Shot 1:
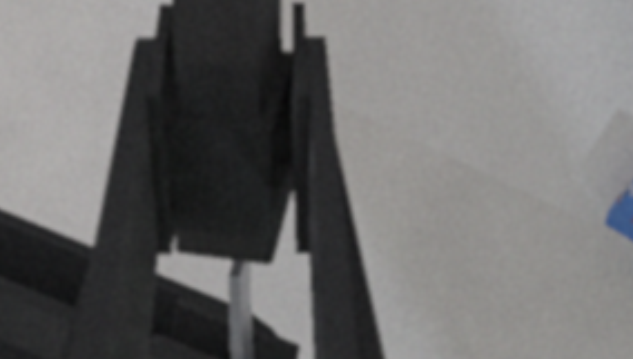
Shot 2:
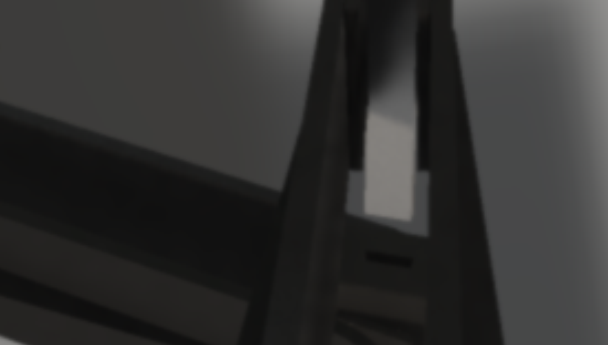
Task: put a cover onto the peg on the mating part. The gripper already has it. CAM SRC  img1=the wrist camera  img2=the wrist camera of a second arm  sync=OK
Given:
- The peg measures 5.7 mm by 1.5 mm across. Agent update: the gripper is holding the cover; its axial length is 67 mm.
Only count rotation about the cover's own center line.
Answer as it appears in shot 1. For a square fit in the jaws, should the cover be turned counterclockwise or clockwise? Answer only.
Counterclockwise
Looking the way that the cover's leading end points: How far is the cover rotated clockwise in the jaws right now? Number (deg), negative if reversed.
11
